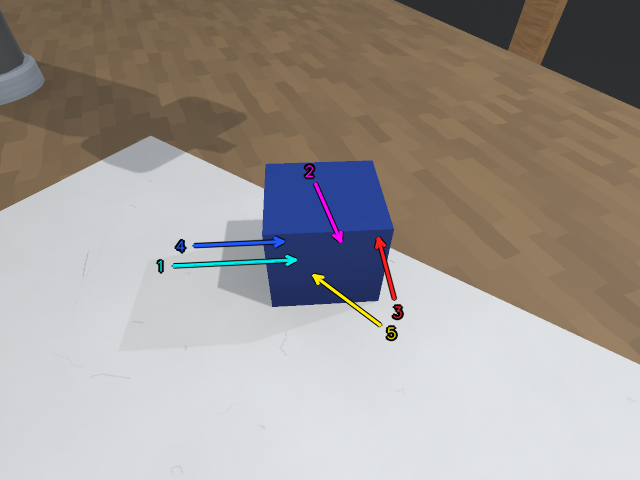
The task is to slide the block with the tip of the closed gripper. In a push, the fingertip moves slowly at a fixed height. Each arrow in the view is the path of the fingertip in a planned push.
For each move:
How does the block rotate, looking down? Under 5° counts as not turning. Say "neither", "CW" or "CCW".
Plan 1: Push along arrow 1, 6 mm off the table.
neither
